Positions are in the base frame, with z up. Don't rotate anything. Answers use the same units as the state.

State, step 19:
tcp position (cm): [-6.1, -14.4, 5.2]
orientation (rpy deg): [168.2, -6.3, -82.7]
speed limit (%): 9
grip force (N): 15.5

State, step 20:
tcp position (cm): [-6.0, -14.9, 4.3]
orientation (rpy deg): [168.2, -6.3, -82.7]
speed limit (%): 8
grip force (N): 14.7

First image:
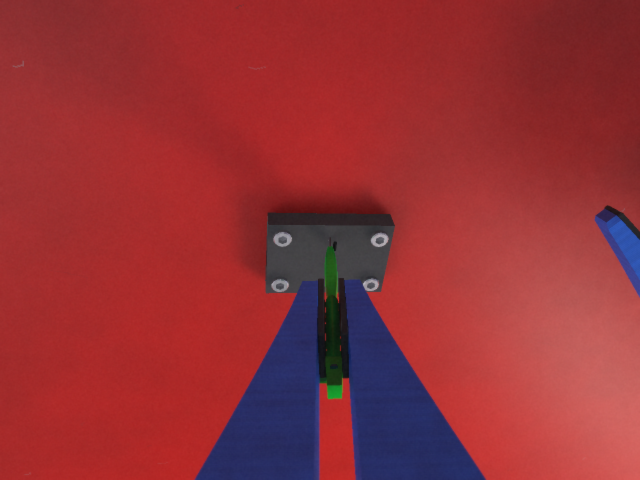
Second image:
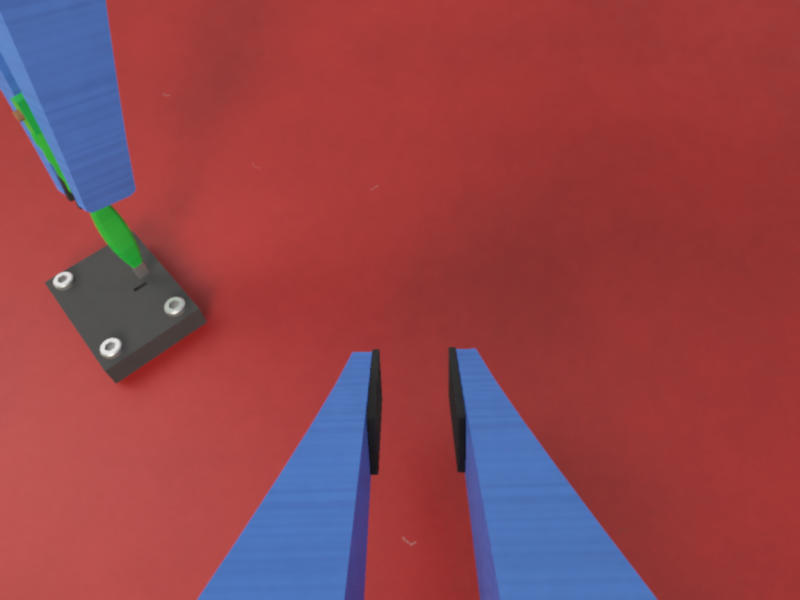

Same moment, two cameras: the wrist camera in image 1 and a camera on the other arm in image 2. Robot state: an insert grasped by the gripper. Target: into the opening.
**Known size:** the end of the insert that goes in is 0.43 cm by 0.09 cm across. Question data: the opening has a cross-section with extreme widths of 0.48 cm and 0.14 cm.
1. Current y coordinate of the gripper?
-14.9
